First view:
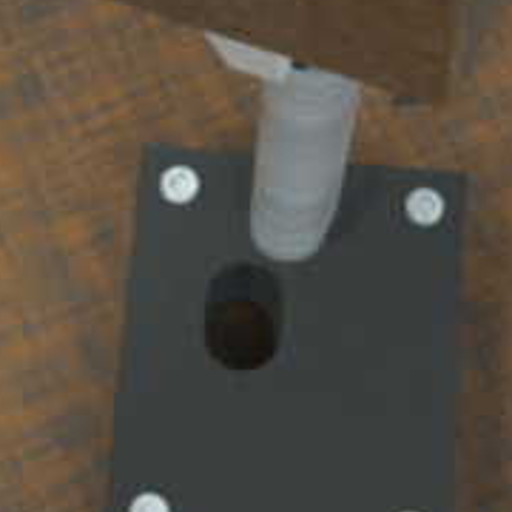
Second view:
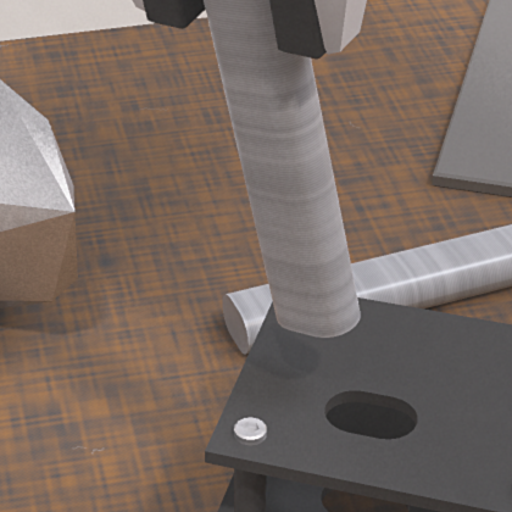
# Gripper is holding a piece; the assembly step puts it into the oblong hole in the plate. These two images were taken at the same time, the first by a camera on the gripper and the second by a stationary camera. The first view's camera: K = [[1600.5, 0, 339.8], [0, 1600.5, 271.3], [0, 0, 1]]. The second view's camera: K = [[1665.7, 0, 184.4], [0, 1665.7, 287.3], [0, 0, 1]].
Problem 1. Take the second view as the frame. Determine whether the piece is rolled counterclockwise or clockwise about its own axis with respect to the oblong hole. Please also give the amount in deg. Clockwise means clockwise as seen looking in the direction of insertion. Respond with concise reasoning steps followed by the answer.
Across its tip, its midline runs from x=282, y=307 to x=355, y=325
Matched to the oblong hole, that would run from x=276, y=315 to x=360, y=316
So it's rolled about 18° clockwise
Final answer: 18° clockwise
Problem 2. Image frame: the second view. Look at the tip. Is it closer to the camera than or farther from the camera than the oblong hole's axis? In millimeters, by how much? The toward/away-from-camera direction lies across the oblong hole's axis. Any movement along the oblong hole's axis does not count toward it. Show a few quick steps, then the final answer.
The second view: tip at x=318, y=316, oblong hole at x=371, y=414
The first view: tip at x=294, y=212, oblong hole at x=243, y=315
Let g be the gap along the axis, d the offset away from the second view's camera, and s the offset to the right in the second view
s ≈ -8.8 mm
In the second view it looks 14.3 mm out along the axis: 0.74 g + 0.67 d + 0.02 s = 14.3
In the first view it looks 4.0 mm across the axis (right is positive): 0.96 d + 0.28 s = 4.0
Solving: g = 13.5 mm, d = 6.7 mm
Final answer: 6.7 mm farther
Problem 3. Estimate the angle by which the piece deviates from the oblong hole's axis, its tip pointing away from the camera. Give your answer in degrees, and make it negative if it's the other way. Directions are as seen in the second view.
-2
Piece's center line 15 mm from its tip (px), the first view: x=303, y=147
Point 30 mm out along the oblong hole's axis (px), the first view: x=254, y=248
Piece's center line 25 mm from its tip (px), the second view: x=288, y=177
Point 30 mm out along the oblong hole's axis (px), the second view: x=381, y=257
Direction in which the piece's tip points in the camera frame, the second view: [0.21, 0.80, 0.56]
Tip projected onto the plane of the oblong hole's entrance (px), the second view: x=315, y=382
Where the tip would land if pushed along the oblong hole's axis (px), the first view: x=287, y=244
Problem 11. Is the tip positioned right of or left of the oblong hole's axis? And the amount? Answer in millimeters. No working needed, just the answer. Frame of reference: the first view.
3.7 mm right
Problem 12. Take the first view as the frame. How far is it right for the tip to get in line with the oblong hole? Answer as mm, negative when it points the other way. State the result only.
-3.7
